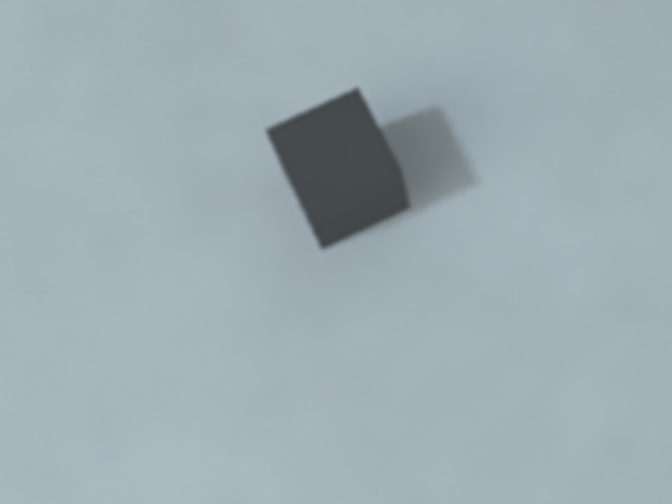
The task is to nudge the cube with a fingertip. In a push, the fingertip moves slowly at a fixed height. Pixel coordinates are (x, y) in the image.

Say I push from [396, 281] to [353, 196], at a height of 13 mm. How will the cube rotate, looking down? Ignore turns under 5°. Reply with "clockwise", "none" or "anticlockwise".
none

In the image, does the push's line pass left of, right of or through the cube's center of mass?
Through it

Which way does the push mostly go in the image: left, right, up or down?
up
